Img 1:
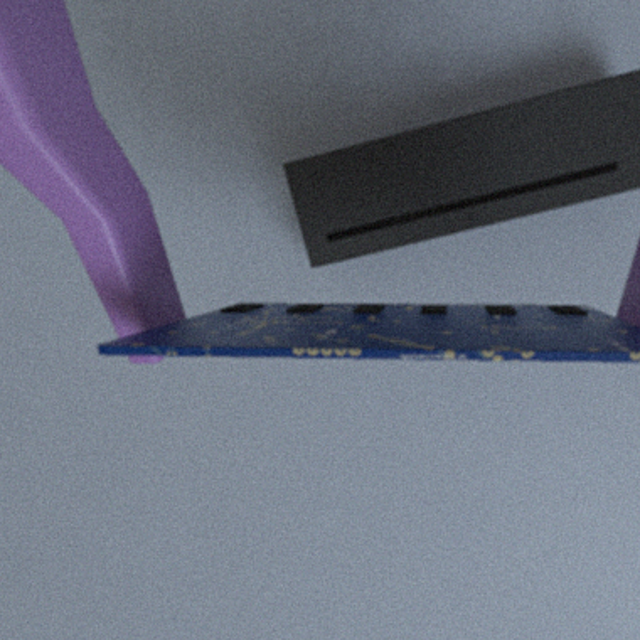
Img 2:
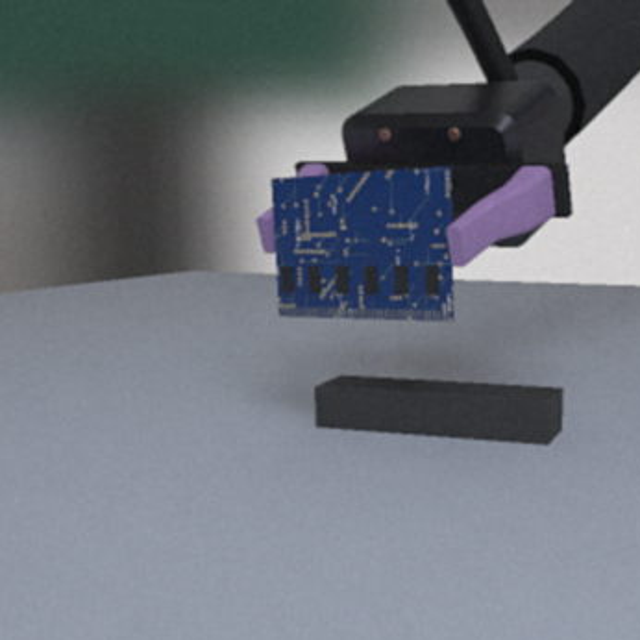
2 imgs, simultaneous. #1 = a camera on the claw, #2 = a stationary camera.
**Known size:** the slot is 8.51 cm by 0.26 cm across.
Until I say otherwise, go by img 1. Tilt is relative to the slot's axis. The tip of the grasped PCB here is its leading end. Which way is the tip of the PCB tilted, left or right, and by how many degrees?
Right, 2 degrees
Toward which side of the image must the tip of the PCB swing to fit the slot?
Left
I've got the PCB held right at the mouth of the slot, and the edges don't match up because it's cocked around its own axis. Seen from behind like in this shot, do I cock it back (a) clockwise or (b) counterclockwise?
b
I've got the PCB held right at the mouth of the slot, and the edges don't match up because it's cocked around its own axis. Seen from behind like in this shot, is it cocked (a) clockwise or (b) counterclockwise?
a
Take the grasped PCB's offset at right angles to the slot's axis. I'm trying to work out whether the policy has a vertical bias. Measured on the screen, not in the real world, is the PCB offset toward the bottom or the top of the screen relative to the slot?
Bottom
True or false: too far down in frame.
True
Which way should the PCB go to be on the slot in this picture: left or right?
right
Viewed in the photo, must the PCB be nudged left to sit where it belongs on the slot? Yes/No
No
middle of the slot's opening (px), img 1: [467, 202]
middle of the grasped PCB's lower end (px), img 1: [409, 306]
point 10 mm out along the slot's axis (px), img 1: [471, 199]
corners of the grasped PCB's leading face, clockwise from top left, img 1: [249, 302], [576, 304], [575, 311], [250, 308]
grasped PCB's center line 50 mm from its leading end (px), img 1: [392, 344]
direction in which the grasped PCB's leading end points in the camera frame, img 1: [0.06, -0.30, 0.95]
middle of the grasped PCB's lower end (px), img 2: [362, 318]
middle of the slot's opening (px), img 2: [429, 389]
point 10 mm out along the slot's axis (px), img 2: [429, 365]
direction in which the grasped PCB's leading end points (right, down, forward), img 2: [0.04, 0.97, 0.22]
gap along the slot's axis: 0.0315 m
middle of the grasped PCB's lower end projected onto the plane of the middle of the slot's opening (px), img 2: [362, 395]
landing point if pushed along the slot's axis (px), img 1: [411, 295]
